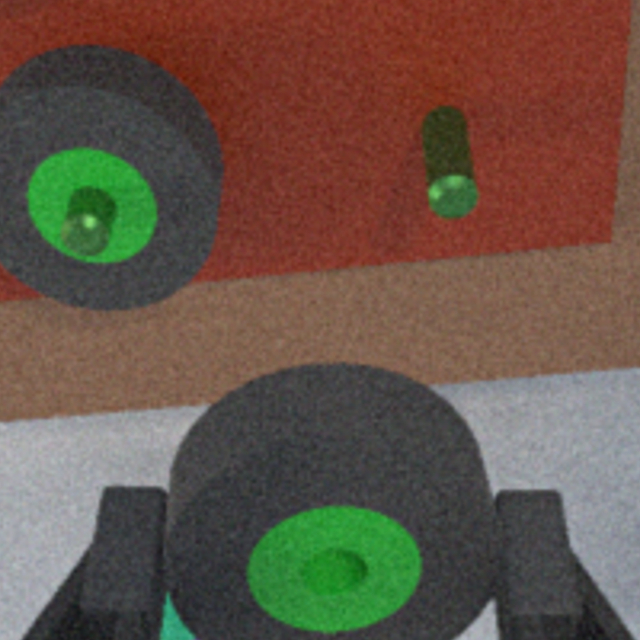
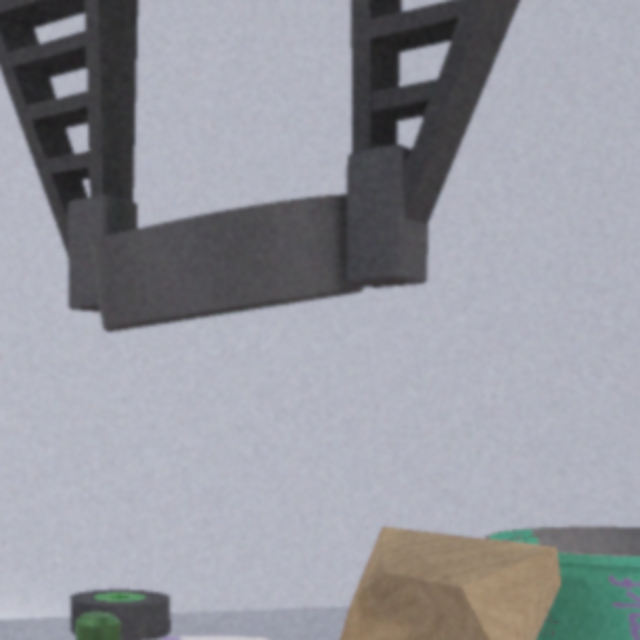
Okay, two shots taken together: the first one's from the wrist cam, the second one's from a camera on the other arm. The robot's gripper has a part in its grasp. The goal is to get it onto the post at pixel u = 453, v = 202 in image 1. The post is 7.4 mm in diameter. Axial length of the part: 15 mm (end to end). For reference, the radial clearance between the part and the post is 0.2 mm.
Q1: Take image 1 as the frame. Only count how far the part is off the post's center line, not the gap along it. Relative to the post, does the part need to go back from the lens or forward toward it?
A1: Forward toward the lens, 9.8 mm.
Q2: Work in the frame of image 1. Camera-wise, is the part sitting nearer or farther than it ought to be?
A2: farther
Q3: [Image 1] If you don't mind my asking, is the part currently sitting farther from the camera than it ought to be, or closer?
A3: farther
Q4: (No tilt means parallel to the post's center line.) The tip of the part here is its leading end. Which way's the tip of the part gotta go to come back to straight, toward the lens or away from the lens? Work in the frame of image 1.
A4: Toward
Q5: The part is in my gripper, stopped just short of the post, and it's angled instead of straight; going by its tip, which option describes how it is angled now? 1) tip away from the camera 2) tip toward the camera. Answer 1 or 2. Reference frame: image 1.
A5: 1
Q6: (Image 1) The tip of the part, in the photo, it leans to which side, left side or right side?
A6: left
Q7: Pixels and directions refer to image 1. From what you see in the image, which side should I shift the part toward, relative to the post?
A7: The right
